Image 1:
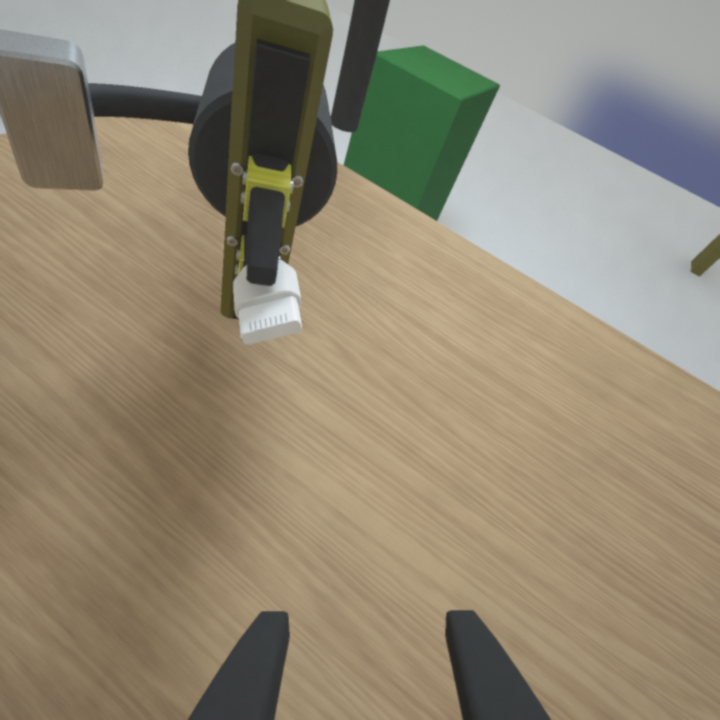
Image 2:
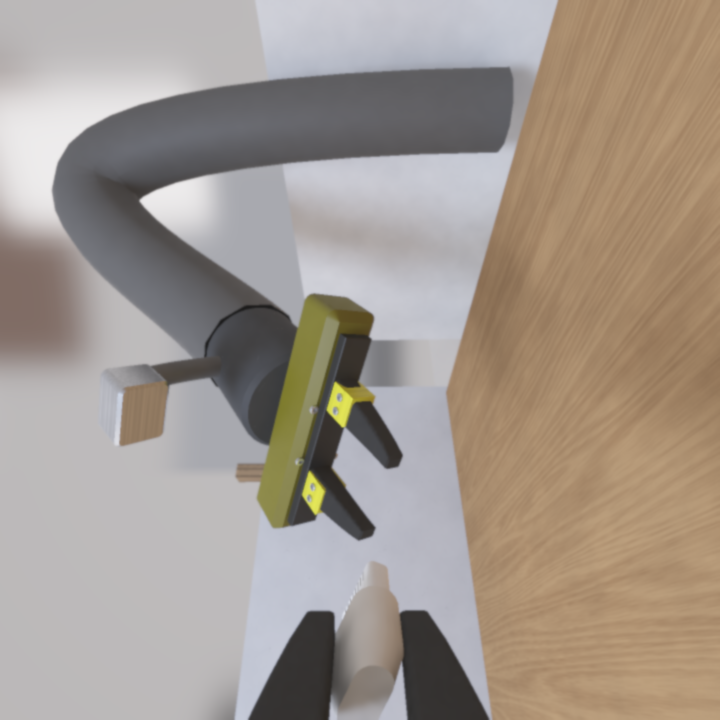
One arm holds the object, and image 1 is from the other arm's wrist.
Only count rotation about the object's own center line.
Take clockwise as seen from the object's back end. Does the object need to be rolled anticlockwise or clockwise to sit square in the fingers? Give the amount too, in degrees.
anticlockwise, 24°
